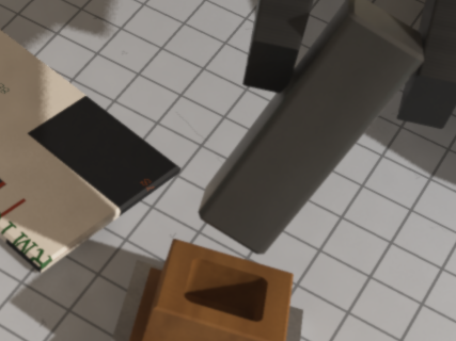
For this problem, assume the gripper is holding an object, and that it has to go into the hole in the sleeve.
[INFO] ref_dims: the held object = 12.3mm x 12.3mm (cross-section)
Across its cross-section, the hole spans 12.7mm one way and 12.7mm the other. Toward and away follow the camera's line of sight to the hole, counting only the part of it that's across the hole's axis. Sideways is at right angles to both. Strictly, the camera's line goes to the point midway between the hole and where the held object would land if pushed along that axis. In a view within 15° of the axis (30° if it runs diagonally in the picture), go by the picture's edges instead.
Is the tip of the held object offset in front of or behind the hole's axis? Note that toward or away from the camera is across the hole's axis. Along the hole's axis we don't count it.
Behind
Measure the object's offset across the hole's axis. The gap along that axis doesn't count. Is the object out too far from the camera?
Yes
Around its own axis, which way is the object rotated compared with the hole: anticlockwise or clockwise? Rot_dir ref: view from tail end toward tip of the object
Clockwise
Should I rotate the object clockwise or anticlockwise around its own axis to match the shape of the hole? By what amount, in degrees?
Anticlockwise, 3 deg
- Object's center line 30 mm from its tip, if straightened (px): [296, 53]
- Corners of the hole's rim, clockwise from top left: [193, 256], [268, 278], [262, 323], [182, 299]
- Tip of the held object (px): [232, 222]
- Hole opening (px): [226, 289]
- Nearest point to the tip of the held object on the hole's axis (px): [244, 243]
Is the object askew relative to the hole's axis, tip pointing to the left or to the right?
Left
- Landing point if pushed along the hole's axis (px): [215, 266]
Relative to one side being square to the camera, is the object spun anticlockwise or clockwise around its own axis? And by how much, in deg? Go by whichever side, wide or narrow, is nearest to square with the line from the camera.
Anticlockwise, 10 deg
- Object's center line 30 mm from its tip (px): [352, 69]
